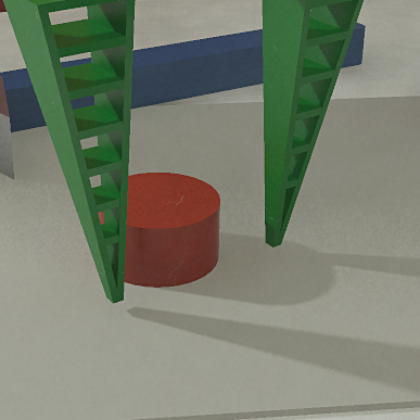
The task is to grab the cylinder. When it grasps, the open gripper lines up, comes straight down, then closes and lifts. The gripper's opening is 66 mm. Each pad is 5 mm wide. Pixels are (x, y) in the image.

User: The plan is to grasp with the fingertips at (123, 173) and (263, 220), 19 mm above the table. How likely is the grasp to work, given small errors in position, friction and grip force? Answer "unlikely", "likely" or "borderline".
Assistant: borderline
